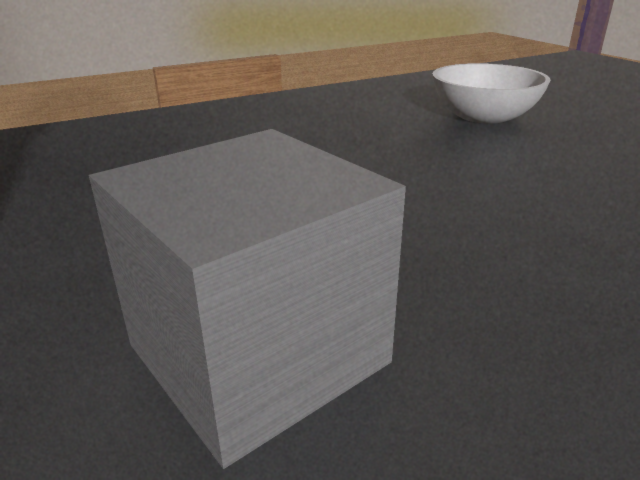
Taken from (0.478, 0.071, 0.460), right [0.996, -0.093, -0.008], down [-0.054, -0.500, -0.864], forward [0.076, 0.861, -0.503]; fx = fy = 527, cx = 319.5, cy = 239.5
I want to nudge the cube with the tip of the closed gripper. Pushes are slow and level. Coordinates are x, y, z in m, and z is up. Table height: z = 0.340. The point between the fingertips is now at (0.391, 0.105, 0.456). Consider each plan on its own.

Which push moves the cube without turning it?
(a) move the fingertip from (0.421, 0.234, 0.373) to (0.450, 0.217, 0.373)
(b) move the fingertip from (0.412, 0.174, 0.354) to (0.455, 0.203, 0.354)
(a)
